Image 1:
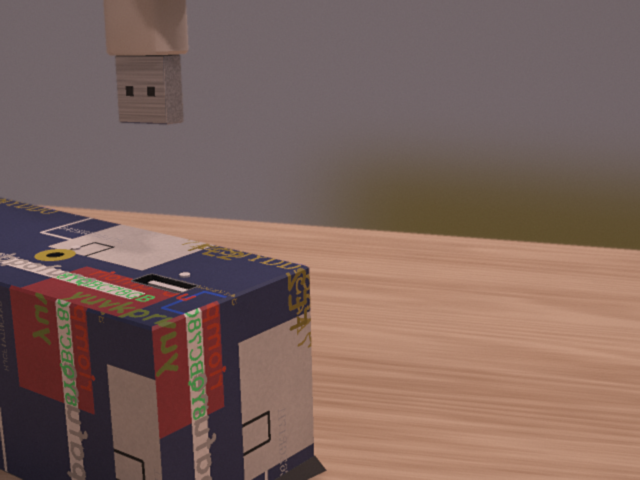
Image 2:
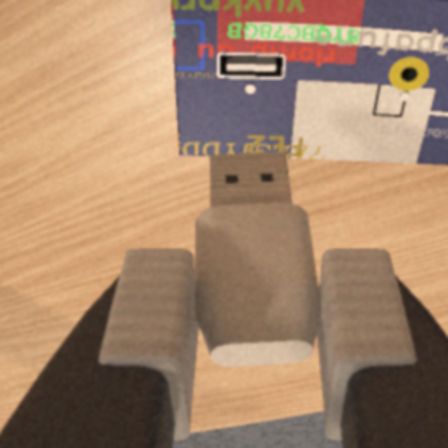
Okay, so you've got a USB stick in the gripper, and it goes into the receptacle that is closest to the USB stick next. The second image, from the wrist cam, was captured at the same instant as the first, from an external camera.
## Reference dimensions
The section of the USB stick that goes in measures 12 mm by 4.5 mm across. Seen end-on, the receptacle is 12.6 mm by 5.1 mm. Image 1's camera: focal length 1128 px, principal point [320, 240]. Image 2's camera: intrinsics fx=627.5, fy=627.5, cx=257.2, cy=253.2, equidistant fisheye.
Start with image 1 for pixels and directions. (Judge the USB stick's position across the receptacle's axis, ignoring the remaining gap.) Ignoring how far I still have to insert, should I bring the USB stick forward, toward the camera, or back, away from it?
I should bring it back.
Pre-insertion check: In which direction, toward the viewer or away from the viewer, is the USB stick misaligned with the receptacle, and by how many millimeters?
Toward the viewer, 1.0 mm
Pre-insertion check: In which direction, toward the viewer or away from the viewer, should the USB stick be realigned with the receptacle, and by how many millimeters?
Away from the viewer, 1.0 mm
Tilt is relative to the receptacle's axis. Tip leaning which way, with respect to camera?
Toward the camera.
